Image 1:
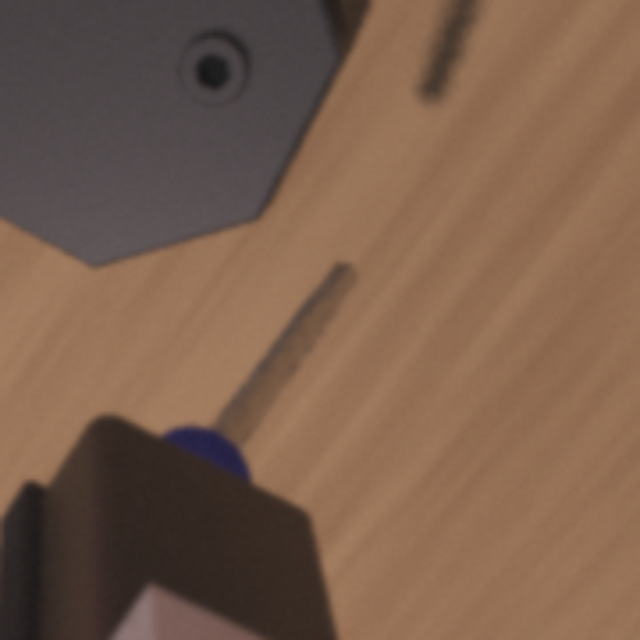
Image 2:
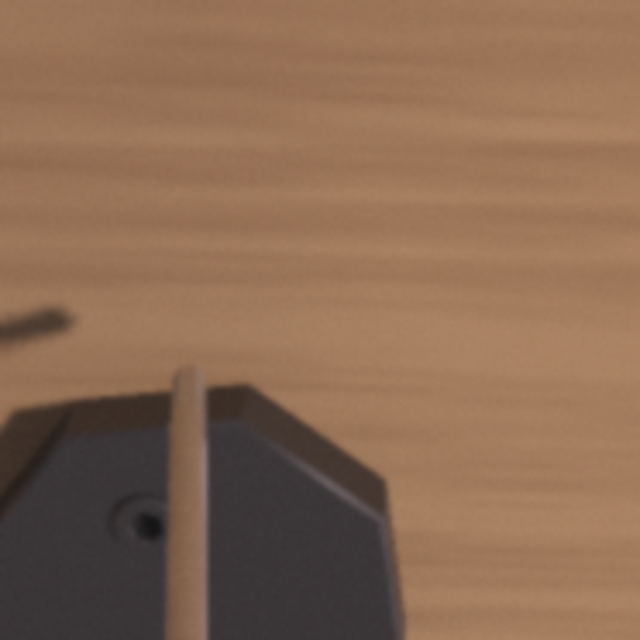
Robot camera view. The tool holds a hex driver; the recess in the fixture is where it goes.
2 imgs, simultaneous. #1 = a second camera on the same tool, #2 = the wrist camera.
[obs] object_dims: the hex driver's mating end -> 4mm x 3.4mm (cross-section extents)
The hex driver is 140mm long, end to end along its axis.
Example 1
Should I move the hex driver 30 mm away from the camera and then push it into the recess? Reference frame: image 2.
No. Swing the hex driver's back end 7° left, pivoting on its leading end. Twist it 17° clockwise, as seen from its back end. Then make that move, and guide it straight in.
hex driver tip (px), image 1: (344, 275)
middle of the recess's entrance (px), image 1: (212, 72)
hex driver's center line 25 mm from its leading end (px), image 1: (294, 343)
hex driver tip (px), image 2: (189, 377)
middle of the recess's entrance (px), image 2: (146, 528)
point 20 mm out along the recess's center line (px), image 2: (124, 609)
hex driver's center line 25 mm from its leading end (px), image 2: (187, 483)
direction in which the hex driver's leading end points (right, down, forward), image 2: [-0.11, -0.57, 0.82]
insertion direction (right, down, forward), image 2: [0.00, -0.54, 0.84]
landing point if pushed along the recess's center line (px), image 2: (200, 335)
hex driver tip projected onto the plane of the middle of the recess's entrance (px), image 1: (356, 253)
